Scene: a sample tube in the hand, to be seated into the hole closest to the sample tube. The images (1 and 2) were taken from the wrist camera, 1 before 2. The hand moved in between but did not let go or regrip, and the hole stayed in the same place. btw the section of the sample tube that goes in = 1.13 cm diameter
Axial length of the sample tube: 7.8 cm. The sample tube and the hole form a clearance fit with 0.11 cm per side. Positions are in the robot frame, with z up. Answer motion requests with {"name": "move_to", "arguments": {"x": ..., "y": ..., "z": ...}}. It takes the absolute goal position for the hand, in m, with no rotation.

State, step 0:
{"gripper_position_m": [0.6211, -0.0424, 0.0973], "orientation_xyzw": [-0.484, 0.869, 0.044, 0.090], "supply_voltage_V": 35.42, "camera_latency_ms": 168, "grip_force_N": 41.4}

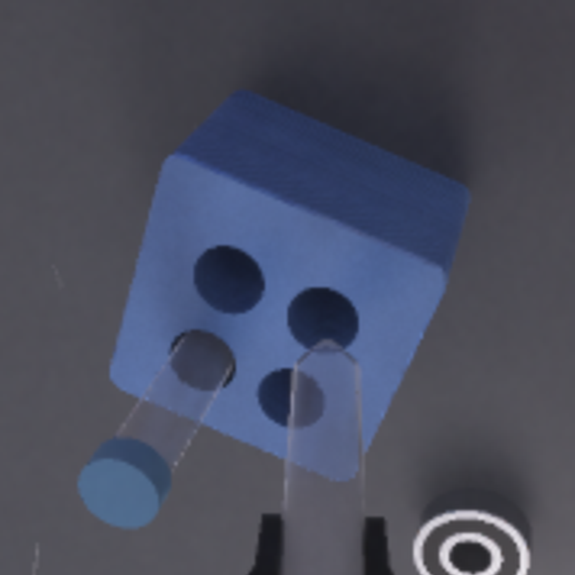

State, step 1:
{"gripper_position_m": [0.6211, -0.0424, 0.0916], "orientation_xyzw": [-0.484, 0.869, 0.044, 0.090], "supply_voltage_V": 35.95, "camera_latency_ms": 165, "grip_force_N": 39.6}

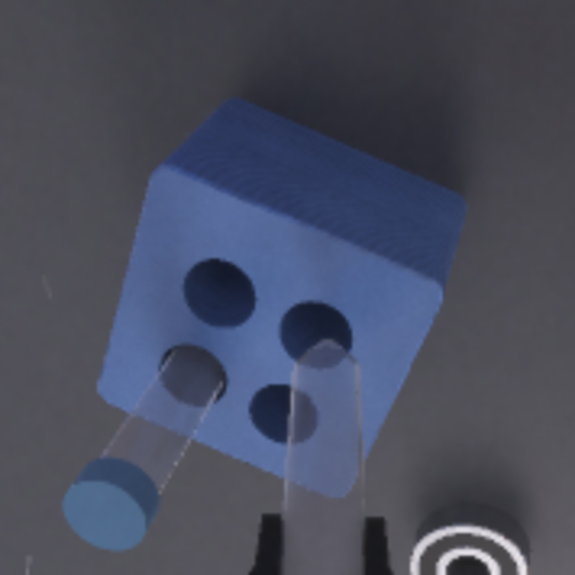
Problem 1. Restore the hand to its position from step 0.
{"name": "move_to", "arguments": {"x": 0.6211, "y": -0.0424, "z": 0.0973}}
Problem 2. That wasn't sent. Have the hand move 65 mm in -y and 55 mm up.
{"name": "move_to", "arguments": {"x": 0.6211, "y": -0.1074, "z": 0.1466}}
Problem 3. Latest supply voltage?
35.95 V
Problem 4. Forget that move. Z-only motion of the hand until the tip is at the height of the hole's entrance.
{"name": "move_to", "arguments": {"x": 0.6211, "y": -0.0424, "z": 0.0881}}
